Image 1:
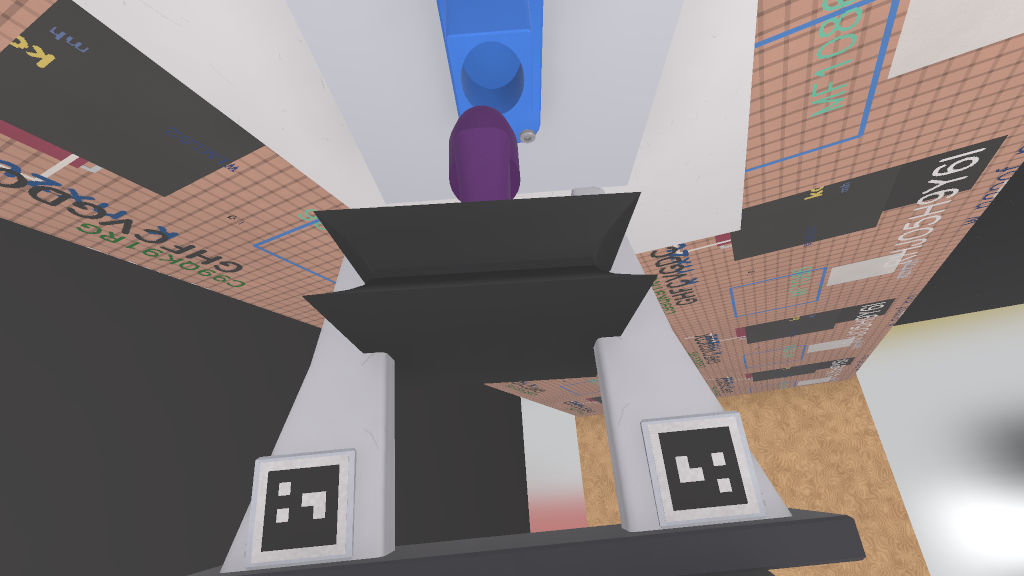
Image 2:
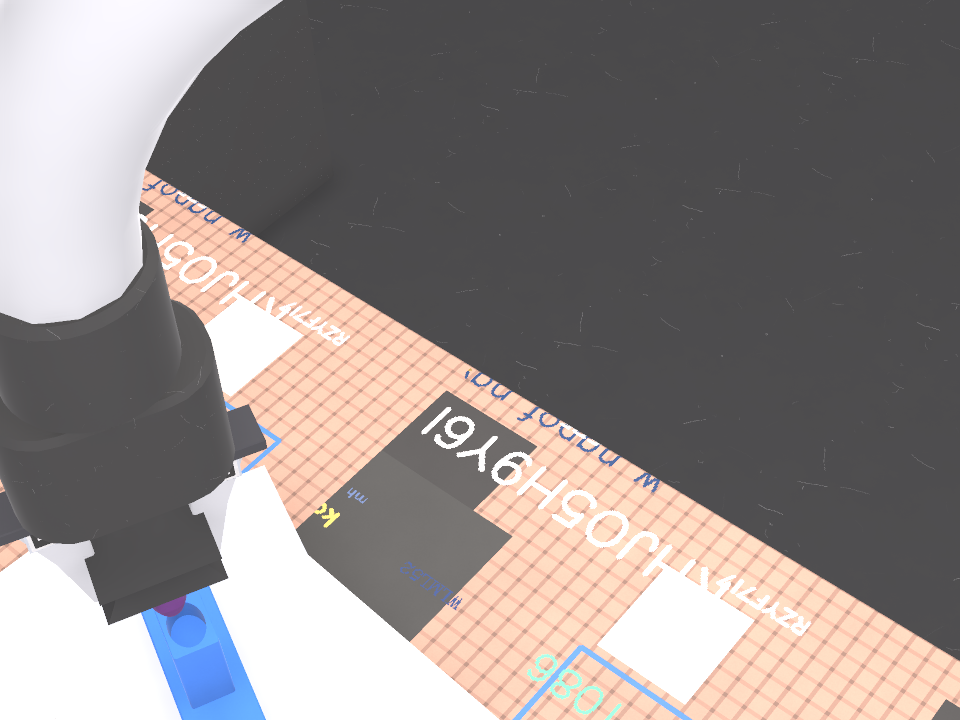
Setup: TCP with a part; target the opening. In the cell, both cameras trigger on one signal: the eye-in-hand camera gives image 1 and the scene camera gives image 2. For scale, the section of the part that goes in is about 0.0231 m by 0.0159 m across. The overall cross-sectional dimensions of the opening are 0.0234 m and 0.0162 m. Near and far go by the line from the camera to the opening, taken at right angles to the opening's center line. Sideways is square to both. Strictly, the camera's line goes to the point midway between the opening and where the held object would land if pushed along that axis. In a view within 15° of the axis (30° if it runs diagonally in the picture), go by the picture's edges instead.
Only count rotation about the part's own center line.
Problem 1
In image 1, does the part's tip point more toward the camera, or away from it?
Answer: away

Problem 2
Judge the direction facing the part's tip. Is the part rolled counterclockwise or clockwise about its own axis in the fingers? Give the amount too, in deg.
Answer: counterclockwise, 1°
